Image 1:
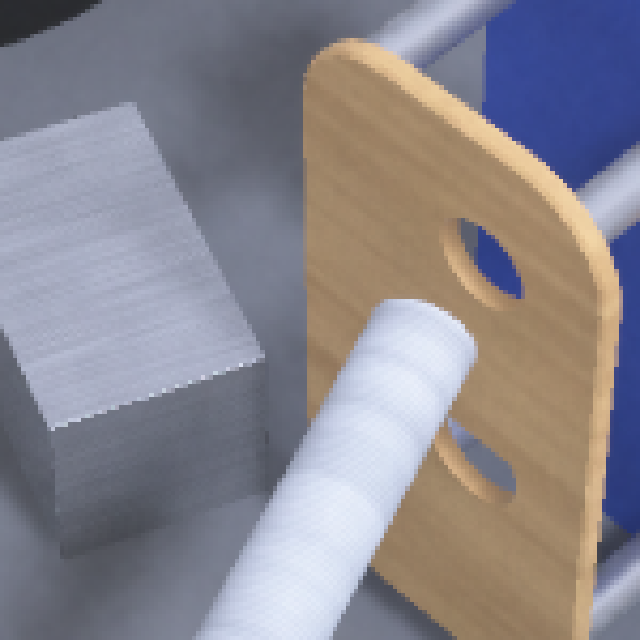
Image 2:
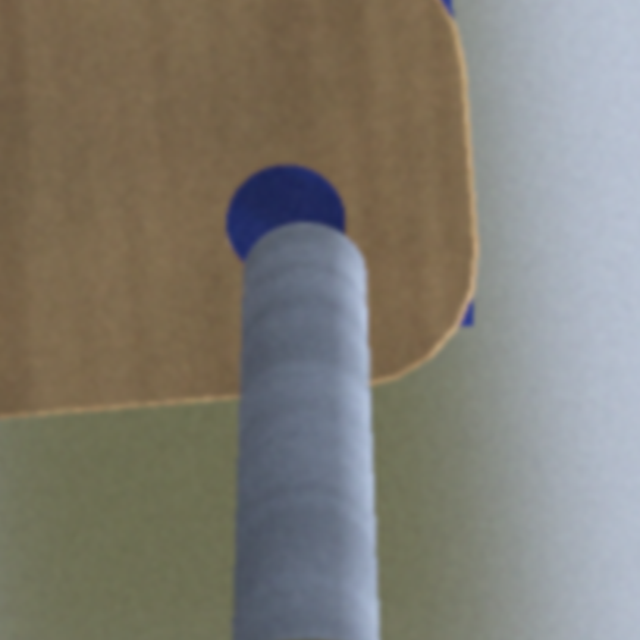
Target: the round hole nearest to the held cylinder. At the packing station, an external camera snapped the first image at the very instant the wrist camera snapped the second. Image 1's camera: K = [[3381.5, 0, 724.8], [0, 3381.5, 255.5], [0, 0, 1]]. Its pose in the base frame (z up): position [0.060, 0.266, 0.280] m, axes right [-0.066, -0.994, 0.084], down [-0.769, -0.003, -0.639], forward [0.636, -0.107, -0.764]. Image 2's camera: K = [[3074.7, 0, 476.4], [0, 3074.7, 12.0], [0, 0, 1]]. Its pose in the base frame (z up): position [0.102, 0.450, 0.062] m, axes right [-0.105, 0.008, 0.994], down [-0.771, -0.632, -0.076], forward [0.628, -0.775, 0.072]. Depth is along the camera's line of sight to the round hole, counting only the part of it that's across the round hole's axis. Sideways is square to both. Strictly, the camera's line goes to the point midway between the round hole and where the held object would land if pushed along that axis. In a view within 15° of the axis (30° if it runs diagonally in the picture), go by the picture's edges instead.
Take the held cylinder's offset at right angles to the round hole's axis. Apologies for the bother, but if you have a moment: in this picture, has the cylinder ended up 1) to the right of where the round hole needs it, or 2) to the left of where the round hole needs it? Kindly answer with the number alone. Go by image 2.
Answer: 1
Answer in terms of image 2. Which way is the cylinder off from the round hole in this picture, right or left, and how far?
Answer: Right, 1.1 mm
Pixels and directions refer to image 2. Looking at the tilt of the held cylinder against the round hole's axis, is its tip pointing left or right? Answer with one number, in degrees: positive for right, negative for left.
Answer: 1
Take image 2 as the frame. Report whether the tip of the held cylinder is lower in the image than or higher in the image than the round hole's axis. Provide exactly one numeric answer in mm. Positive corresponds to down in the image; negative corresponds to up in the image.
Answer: 2.3
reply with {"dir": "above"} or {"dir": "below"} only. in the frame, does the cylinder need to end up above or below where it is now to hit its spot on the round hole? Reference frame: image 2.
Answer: {"dir": "above"}
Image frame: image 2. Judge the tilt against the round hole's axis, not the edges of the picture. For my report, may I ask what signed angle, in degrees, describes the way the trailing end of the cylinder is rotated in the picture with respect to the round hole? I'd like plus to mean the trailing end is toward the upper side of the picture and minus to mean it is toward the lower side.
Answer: -21°
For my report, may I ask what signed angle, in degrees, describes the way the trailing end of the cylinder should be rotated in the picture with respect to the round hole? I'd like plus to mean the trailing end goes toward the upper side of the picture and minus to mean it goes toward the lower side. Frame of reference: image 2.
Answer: +21°
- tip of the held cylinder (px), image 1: [424, 335]
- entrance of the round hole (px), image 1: [481, 265]
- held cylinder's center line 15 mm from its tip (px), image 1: [348, 477]
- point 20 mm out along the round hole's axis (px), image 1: [308, 401]
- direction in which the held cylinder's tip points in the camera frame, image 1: [0.35, -0.73, 0.59]
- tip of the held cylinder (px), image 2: [304, 275]
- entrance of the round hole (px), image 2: [286, 224]
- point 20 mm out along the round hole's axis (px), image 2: [291, 271]
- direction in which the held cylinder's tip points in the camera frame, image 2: [-0.05, -0.45, 0.89]
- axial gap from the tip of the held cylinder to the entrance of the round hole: 9.2 mm
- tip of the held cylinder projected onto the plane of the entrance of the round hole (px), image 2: [301, 253]
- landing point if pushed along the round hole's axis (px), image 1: [503, 273]
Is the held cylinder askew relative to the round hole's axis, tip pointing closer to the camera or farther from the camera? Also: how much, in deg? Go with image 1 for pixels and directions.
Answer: 8 degrees farther
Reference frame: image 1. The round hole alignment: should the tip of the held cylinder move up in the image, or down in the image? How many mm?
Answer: 1.6 mm up
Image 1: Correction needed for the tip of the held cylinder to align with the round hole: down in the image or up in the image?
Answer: up
